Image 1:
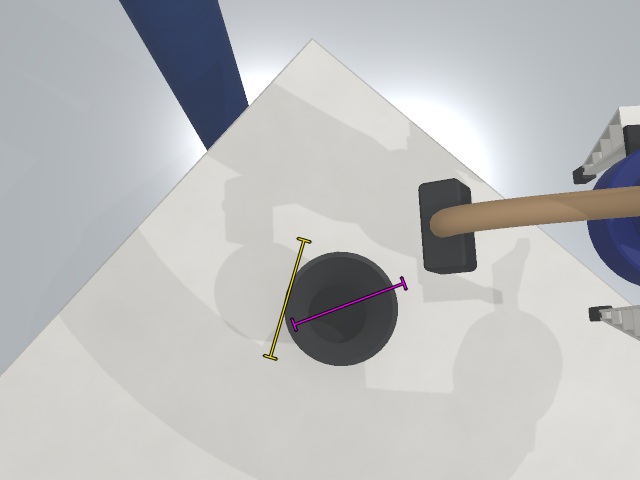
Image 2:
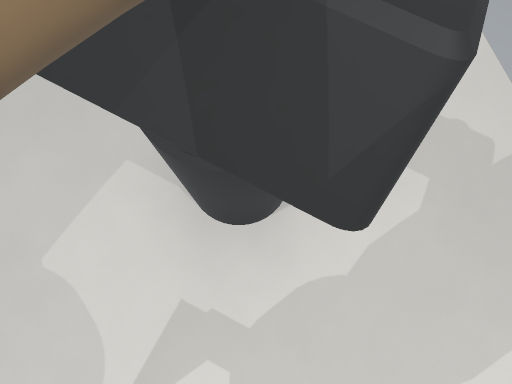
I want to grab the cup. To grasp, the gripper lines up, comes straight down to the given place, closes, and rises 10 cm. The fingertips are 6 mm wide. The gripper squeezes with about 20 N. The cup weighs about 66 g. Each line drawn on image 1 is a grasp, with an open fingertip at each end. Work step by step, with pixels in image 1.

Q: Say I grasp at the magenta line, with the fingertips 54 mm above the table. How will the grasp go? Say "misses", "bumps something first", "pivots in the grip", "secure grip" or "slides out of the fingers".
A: Open fingertips: (294, 324) and (403, 283)
Way in: a finger hits the cup at (288, 317).
Answer: bumps something first
